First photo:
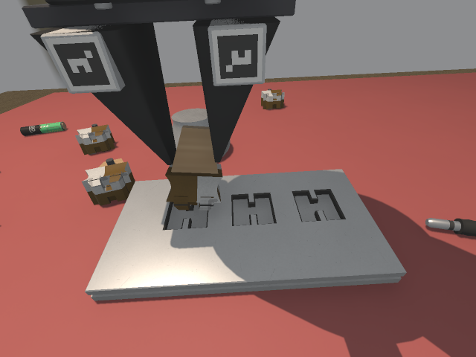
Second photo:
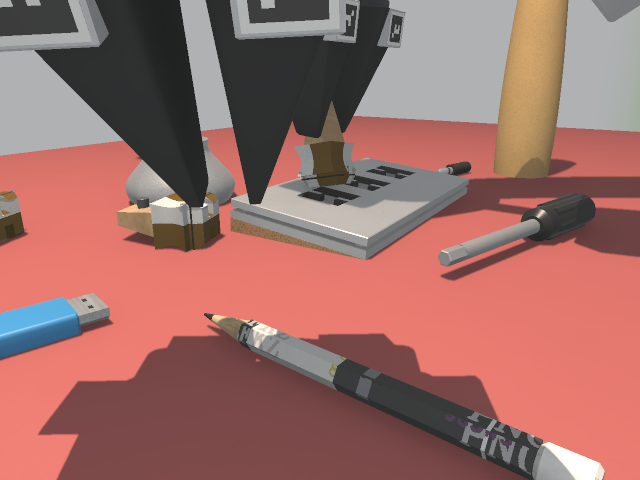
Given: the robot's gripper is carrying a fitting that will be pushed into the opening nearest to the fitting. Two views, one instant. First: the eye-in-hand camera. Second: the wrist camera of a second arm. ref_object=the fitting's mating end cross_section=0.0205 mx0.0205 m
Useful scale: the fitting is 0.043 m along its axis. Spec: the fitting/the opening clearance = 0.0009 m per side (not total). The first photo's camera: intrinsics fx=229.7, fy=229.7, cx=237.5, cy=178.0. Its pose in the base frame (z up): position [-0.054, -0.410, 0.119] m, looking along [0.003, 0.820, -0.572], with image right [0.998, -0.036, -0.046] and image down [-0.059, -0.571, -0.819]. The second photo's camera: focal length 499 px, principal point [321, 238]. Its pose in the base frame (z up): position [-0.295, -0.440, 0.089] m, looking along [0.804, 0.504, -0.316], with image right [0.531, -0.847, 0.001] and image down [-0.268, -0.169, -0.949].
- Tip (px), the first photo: [194, 202]
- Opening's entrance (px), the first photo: [187, 211]
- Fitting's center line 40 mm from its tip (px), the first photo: [196, 133]
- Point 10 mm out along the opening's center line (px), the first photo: [184, 199]
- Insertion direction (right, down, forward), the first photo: [0.04, 0.76, 0.65]
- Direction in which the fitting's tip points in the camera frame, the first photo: [-0.09, 0.92, 0.38]
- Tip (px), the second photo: [329, 185]
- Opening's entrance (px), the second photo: [329, 195]
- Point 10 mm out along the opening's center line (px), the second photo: [331, 176]
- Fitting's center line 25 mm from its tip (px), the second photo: [324, 136]
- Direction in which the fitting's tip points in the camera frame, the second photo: [0.11, 0.99, 0.08]
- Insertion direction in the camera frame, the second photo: [-0.08, 0.93, 0.36]
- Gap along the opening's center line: 3.9 mm
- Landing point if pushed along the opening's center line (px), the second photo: [328, 192]
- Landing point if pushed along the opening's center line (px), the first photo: [195, 207]
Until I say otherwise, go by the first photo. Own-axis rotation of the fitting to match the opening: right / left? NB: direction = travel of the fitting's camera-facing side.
Left
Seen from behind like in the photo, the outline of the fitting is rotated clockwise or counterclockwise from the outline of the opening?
counterclockwise
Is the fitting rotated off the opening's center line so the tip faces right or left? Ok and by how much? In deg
Left, 13°
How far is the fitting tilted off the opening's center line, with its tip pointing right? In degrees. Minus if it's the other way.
-13
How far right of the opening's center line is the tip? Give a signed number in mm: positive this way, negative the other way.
5.1
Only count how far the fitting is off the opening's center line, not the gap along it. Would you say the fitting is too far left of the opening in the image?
No
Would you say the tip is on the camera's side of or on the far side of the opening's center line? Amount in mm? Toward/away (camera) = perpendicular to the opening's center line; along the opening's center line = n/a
Far side, 1.6 mm
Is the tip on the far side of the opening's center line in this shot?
Yes
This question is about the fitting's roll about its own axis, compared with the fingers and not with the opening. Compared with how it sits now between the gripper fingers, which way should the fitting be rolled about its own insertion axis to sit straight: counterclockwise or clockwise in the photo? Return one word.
clockwise
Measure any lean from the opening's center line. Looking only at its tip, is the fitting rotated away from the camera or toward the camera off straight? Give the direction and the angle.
Toward the camera, 15°
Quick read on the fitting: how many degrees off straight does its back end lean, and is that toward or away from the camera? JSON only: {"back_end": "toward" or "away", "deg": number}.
{"back_end": "away", "deg": 15}
